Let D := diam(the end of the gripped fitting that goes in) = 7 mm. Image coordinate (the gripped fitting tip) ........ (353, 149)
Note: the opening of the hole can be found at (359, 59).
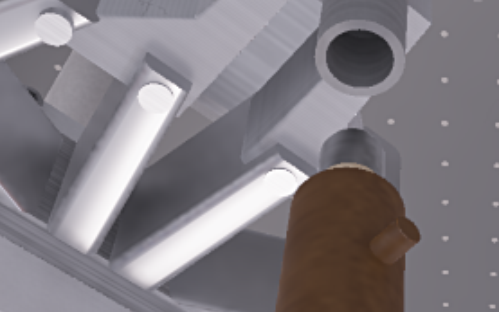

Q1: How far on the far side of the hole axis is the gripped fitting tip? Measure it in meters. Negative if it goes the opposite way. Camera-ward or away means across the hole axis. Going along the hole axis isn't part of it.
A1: 0.004
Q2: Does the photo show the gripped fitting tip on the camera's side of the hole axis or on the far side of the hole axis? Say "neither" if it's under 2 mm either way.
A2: far side
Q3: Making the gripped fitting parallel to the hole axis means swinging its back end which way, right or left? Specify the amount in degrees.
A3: left, 1°
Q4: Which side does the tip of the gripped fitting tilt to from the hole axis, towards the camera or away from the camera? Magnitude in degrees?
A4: 0°
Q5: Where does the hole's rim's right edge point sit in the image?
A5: (394, 62)
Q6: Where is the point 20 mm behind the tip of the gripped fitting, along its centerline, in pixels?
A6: (343, 274)
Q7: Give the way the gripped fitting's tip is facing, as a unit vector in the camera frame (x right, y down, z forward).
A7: [-0.02, -0.65, 0.76]
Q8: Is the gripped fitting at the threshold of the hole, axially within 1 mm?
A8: no
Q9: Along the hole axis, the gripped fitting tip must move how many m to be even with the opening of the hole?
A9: 0.011 m
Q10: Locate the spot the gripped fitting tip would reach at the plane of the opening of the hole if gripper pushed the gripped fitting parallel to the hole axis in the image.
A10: (358, 91)
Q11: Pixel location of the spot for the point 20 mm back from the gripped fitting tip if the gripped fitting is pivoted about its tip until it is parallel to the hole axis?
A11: (340, 274)
